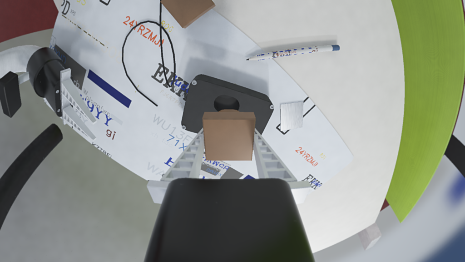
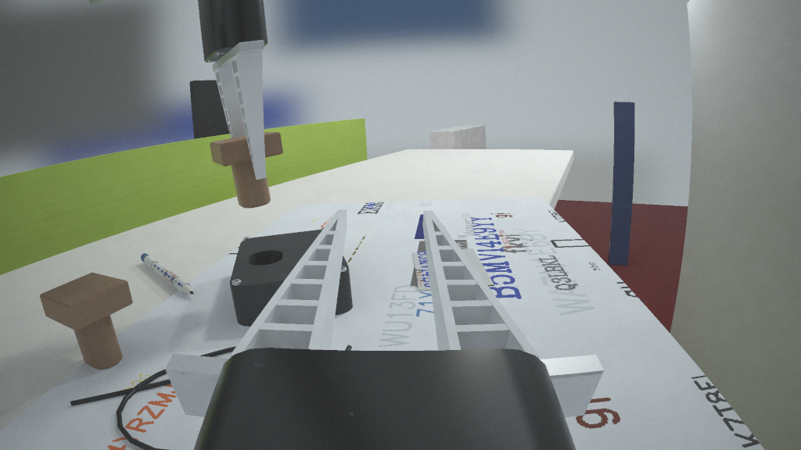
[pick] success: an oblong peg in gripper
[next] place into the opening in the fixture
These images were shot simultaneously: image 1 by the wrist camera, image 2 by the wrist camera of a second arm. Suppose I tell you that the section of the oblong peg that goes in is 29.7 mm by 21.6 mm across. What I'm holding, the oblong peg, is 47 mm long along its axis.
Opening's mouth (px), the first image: (226, 105)
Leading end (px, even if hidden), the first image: (229, 118)
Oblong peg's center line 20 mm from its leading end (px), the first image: (229, 126)
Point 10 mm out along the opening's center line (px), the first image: (226, 108)
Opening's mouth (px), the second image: (265, 257)
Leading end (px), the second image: (254, 203)
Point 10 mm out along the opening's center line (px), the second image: (263, 244)
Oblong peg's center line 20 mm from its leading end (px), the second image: (249, 175)
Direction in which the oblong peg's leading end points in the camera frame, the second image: [0.11, 0.95, 0.29]
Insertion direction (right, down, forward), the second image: [0.06, 0.97, 0.25]
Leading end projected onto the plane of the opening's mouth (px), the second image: (262, 257)
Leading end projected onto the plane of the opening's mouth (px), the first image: (228, 103)
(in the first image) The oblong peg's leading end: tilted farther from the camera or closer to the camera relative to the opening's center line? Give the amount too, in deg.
4° farther
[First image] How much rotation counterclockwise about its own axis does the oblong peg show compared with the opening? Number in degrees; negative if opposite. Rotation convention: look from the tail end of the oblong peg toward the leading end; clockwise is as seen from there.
18
